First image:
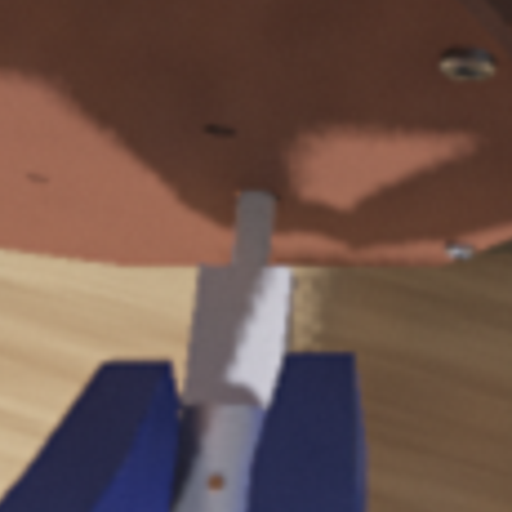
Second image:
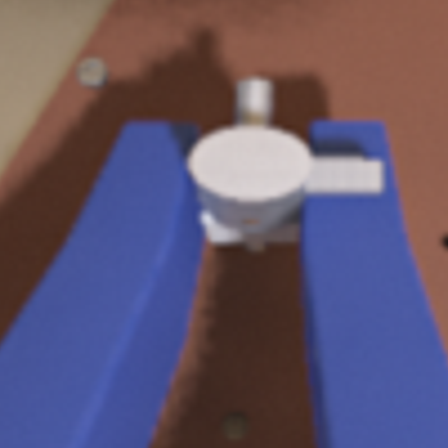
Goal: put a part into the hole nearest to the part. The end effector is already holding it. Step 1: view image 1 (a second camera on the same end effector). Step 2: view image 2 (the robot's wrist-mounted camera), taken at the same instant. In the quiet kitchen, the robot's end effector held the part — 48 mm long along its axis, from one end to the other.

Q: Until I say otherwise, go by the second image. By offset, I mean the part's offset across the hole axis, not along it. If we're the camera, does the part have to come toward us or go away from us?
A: away from us
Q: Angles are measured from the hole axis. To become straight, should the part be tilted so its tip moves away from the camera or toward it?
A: It should be tilted so its tip moves toward the camera.
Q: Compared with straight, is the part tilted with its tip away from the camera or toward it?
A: It's tilted with its tip away from the camera.
